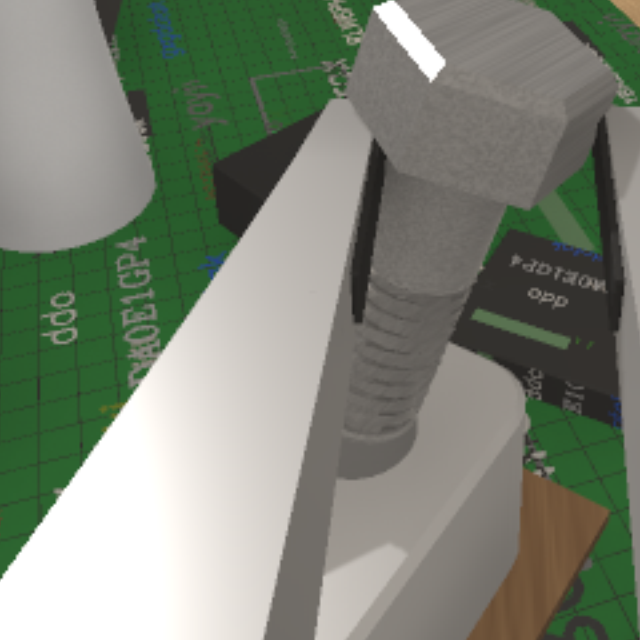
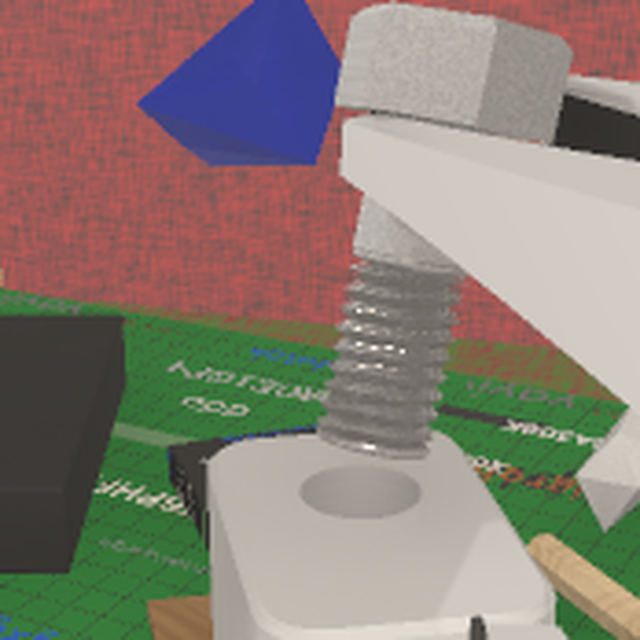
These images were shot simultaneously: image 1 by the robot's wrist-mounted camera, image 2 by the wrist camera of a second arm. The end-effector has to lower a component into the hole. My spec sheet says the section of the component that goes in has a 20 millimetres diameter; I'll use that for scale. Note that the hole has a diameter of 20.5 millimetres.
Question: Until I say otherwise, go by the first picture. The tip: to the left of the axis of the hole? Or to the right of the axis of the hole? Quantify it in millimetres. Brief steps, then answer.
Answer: Tip at [358, 398], hole at [356, 428]
Gap along the axis ≈ 8.8 mm
Pushed straight in, it lands at [360, 436]
Its miss has a component of 3.6 px to the right
Scale that way ≈ 6.07 px/mm
Offset = 3.6 / 6.07 = 0.6 mm
Answer: Right, 0.6 mm
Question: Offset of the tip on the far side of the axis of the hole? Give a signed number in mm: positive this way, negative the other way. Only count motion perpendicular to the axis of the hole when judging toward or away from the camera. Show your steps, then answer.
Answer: The first picture: tip at [358, 398], hole at [356, 428]
The second picture: tip at [371, 445], hole at [360, 491]
Let g be the gap along the axis, d the offset away from the first picture's camera, and s the offset to the right in the first picture
s ≈ 0.6 mm
In the first picture it looks 4.5 mm out along the axis: 0.67 g + 0.75 d = 4.5
In the second picture it looks 1.7 mm across the axis (right is positive): -0.78 d + 0.62 s = 1.7
Solving: g = 8.6 mm, d = -1.7 mm
Answer: -1.7
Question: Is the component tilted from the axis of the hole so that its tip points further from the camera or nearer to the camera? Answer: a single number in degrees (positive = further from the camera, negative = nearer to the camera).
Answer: -1
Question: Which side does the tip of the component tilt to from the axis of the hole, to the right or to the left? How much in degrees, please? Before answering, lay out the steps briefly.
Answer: Tip at [358, 398]
50 mm back along its center line: [458, 147]
If it were straight, that would be at [346, 141]
The difference has a component of 112.9 px to the right
At about 7.06 px/mm, that's 112.9 / 7.06 = 16.0 mm
Its rear end leans asin(16.0 / 50) = 19° that way, so its tip points to the left
Answer: Left, 19 deg
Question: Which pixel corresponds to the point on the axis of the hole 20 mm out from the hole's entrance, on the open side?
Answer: [351, 338]
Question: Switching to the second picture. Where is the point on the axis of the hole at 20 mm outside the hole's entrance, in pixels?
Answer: [361, 381]
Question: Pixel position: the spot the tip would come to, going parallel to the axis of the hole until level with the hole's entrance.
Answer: [370, 493]
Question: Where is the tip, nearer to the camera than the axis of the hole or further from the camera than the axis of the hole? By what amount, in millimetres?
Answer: Nearer, 0.6 mm
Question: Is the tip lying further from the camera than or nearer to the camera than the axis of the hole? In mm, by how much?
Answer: Nearer, 0.6 mm
